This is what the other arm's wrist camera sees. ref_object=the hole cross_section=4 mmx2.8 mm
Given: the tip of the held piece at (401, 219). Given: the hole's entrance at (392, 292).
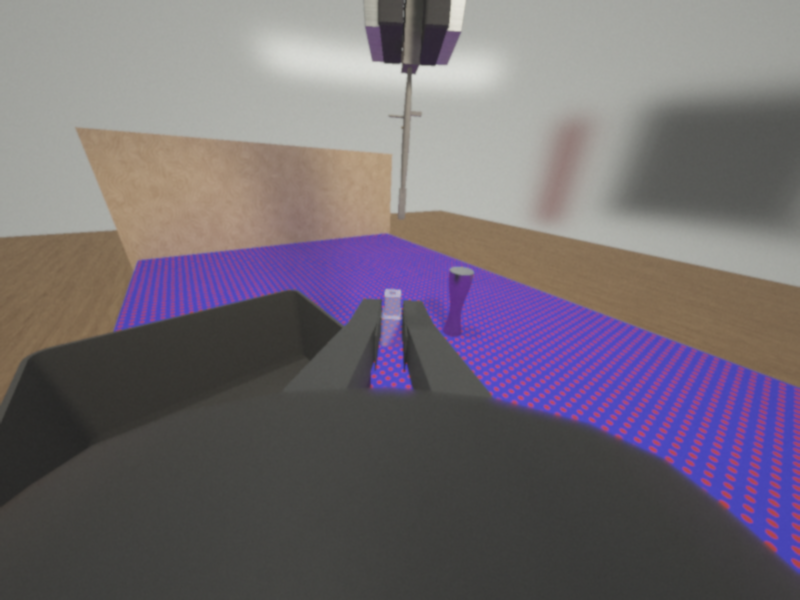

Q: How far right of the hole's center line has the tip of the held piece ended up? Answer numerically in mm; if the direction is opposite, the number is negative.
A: 2
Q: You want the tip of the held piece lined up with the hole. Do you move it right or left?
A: Left
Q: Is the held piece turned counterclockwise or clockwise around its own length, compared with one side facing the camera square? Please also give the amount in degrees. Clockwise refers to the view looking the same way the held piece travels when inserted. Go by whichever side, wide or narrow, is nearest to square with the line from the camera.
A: Hard to tell from this view: probably between 7° clockwise and 42° counterclockwise. I'd look again from closer, or from another side.
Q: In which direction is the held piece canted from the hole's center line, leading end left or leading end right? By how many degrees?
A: Left, 1°
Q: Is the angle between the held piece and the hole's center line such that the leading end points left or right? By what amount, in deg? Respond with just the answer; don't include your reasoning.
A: Left, 1°
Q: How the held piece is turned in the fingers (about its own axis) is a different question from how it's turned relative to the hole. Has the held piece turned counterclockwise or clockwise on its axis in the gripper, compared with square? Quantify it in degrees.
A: Can't tell exactly from this view: probably between 27° clockwise and 22° counterclockwise. I'd look again from closer, or from another side.
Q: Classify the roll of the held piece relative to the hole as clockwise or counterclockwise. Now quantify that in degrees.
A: Can't tell exactly from this view: probably between 7° clockwise and 42° counterclockwise. A closer look or another angle would help.
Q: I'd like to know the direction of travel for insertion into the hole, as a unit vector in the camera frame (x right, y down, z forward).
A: [-0.05, 0.92, 0.39]
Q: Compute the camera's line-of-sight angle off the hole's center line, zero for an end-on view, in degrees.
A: 68°
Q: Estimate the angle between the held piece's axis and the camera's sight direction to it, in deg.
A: 84°
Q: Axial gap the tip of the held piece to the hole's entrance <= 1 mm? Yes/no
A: No
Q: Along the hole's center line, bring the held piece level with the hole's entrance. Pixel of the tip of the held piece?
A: (397, 292)
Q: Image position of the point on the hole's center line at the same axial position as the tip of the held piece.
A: (395, 218)
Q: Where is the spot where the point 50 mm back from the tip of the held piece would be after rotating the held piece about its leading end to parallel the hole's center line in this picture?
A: (408, 49)
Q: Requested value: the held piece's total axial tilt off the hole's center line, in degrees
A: 1°
